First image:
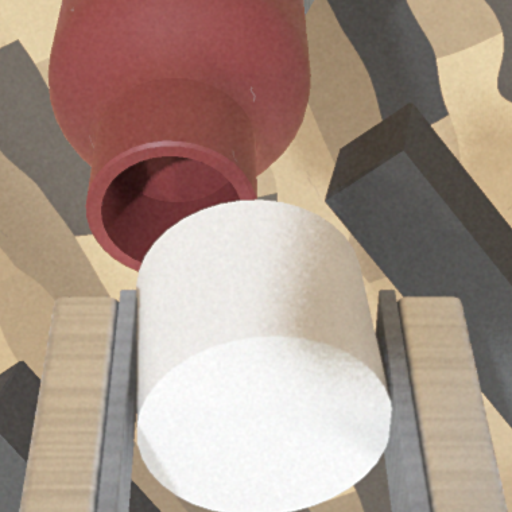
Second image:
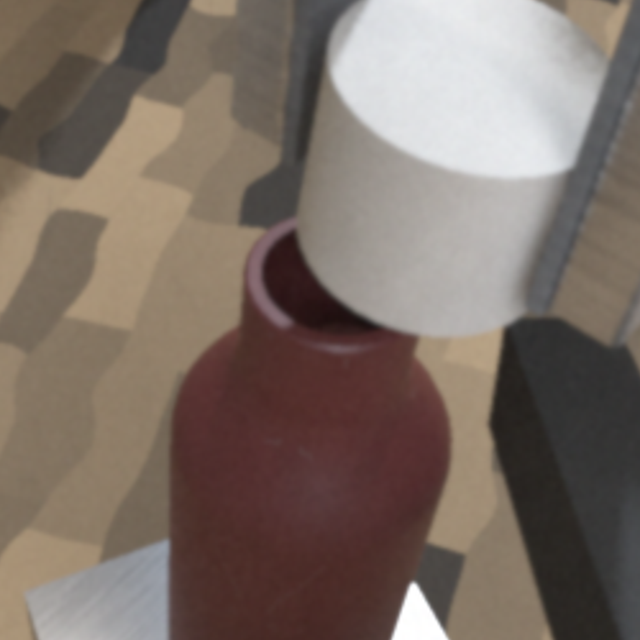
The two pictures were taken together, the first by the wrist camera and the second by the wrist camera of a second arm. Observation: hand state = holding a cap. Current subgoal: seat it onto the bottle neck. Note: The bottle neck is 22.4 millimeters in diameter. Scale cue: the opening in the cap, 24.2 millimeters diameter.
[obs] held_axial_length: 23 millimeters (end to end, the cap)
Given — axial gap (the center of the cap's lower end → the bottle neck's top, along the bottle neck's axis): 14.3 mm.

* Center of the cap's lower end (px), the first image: (249, 288)
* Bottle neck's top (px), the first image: (171, 214)
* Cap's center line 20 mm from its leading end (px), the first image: (262, 410)
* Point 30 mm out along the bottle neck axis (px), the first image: (162, 378)
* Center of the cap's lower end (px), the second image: (423, 234)
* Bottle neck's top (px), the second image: (337, 275)
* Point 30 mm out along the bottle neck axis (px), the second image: (370, 75)
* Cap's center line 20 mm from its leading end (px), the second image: (468, 93)
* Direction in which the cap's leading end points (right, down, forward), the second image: [-0.10, 0.66, 0.74]
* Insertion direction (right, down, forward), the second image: [-0.06, 0.70, 0.71]
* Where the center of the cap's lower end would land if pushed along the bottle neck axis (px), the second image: (402, 321)
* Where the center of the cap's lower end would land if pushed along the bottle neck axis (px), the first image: (247, 216)
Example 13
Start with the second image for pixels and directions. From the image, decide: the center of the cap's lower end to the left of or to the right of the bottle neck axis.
Right
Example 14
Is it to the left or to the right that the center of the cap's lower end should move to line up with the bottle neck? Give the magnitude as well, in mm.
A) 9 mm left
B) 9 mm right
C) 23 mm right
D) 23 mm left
A
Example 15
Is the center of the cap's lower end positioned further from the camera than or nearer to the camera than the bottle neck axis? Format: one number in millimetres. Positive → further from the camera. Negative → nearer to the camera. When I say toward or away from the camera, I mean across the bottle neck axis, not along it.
-5
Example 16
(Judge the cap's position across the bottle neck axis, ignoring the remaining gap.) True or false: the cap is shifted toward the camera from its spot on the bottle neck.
True
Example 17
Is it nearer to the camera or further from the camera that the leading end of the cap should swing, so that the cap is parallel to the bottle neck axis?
Nearer
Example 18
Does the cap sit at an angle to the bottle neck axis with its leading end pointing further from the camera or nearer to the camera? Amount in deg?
Further, 2 degrees
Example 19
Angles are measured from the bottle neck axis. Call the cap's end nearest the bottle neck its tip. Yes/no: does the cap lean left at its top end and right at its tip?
no
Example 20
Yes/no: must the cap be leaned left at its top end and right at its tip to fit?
yes
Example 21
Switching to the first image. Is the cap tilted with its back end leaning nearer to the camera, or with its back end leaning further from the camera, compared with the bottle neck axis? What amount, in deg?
Further, 1 degree
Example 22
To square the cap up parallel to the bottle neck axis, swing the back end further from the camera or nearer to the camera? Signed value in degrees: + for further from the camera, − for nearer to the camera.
-1
